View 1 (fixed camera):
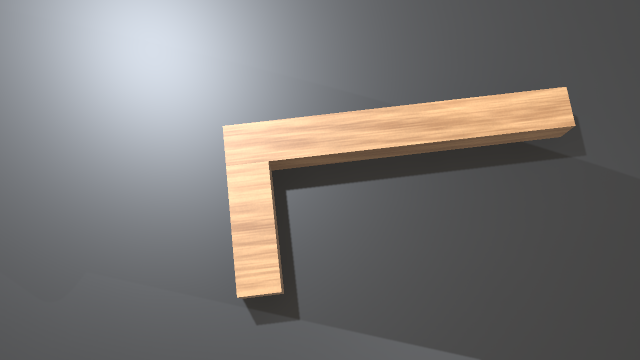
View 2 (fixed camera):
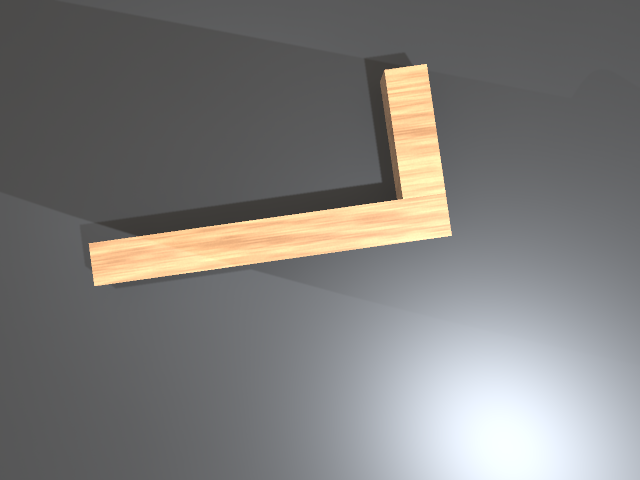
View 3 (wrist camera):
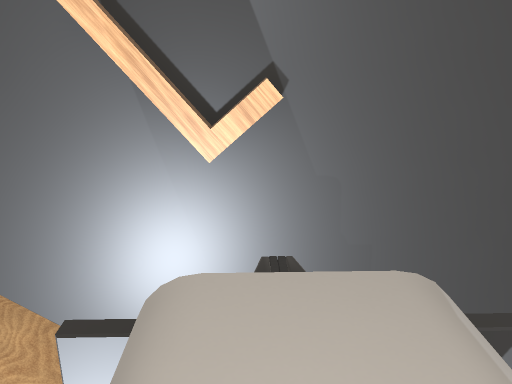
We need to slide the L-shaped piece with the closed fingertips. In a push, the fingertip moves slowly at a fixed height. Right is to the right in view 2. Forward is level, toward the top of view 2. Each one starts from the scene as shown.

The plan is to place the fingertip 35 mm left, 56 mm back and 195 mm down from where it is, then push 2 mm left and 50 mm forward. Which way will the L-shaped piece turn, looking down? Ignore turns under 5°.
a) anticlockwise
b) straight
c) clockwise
a

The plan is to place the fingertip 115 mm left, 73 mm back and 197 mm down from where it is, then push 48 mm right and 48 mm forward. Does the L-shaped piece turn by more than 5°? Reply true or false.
true

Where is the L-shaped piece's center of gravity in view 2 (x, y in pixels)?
(309, 211)

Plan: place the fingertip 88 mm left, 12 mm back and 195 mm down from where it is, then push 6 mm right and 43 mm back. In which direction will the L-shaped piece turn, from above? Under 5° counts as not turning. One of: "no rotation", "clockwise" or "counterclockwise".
counterclockwise

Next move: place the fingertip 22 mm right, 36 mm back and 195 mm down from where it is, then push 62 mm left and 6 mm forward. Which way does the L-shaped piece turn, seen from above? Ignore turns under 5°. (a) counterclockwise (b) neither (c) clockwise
b

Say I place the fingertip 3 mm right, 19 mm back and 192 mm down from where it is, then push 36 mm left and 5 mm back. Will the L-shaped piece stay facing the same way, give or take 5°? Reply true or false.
true

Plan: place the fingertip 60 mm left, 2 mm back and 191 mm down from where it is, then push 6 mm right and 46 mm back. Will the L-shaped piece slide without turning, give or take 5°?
No

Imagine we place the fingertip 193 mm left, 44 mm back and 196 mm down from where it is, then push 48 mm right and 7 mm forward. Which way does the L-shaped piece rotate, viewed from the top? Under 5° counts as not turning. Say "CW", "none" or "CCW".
none

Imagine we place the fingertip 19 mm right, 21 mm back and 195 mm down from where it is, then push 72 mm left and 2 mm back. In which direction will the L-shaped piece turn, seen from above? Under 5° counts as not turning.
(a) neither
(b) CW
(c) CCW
a

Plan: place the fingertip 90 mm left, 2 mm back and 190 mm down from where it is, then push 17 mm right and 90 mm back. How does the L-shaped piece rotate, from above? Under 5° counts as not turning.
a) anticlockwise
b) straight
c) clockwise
a

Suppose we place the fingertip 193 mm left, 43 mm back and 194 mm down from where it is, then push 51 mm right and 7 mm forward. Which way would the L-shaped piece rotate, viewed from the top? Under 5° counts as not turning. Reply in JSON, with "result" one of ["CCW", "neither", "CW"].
{"result": "neither"}
